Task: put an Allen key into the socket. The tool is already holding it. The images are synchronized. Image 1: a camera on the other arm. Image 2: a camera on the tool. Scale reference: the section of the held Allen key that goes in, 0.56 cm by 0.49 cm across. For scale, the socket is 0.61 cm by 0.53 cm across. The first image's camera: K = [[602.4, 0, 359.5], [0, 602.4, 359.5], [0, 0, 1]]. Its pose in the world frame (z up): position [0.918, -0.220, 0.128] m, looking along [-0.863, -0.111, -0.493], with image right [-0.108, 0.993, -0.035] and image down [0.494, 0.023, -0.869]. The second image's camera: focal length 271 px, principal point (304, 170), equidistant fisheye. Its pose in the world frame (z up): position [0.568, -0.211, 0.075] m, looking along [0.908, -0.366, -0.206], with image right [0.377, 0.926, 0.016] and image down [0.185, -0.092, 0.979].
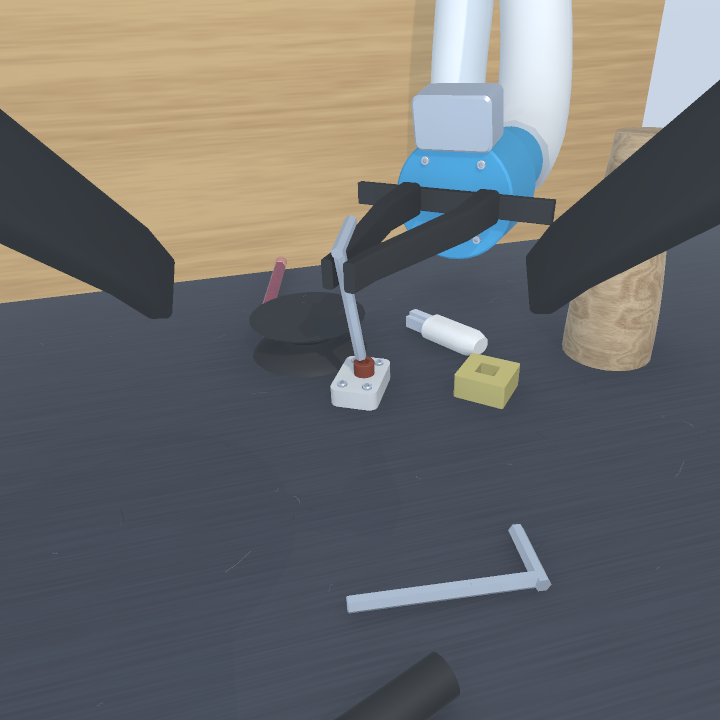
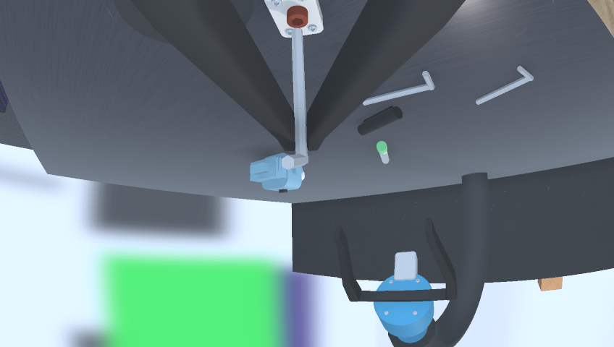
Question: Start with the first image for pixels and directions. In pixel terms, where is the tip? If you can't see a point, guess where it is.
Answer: (360, 357)
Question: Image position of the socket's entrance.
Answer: (363, 361)
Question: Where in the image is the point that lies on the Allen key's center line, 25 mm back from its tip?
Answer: (353, 319)
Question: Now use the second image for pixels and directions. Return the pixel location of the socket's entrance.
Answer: (297, 21)
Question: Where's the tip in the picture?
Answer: (296, 29)
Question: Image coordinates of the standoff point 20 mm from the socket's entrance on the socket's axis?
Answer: (297, 53)
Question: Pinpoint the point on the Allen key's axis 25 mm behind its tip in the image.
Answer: (298, 77)
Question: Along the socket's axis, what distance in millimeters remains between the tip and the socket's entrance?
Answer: 3.2 mm
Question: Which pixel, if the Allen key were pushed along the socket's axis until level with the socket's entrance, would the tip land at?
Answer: (296, 25)
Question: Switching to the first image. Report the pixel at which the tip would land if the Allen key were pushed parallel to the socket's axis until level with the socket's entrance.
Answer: (361, 363)
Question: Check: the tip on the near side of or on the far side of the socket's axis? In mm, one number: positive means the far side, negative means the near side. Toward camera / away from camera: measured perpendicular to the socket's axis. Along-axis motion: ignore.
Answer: -1.9
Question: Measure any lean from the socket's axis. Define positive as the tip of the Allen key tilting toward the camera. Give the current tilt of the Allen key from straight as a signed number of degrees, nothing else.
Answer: -15
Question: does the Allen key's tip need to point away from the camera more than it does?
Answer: no
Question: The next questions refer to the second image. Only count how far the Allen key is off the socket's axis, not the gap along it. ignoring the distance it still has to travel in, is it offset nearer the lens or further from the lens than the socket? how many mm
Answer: further from the lens, 2.3 mm
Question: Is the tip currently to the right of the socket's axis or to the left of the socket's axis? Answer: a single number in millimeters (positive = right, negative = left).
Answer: -0.2
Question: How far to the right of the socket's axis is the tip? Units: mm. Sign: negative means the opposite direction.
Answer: -0.2
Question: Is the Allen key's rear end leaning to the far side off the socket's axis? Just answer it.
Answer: yes
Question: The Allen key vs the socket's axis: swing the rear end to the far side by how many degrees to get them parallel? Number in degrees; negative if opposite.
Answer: -16
